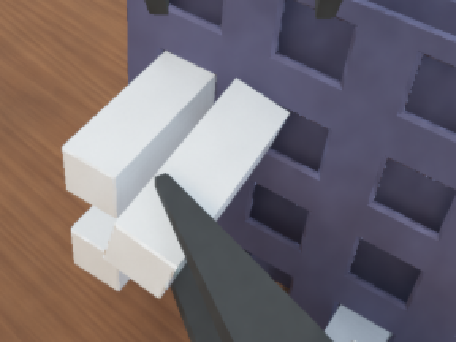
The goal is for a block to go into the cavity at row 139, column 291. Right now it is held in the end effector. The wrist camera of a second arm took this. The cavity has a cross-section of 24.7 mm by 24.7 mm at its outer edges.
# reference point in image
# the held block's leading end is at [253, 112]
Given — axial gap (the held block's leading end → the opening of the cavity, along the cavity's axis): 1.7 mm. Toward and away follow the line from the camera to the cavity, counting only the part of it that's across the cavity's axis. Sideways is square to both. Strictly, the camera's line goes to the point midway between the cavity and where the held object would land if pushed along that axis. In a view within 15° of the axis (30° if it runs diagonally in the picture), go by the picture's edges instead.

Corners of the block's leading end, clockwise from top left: [238, 79], [288, 111], [268, 145], [221, 114]
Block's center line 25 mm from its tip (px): [220, 155]
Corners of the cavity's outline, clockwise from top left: [266, 101], [327, 131], [316, 176], [259, 147]
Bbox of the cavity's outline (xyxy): [259, 101, 327, 176]
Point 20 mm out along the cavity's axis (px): [264, 173]
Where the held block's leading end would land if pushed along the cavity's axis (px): [256, 110]
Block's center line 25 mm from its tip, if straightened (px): [217, 154]
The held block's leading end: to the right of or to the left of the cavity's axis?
Left
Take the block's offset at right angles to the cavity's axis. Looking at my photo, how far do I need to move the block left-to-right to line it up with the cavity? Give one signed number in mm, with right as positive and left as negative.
+16.9 mm
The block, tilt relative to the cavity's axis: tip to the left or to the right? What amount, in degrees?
3 degrees left
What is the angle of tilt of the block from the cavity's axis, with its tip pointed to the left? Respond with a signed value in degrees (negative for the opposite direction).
+3
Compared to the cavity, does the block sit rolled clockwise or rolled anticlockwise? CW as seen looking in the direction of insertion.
Clockwise
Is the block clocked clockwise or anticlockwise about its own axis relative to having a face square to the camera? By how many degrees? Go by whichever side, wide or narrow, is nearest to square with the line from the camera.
7 degrees anticlockwise
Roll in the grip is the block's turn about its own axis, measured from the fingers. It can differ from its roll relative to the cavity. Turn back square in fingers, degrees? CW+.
-14°
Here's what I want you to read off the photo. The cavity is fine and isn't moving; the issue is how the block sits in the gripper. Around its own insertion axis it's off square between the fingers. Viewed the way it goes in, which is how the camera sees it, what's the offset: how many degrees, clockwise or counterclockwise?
14 degrees clockwise
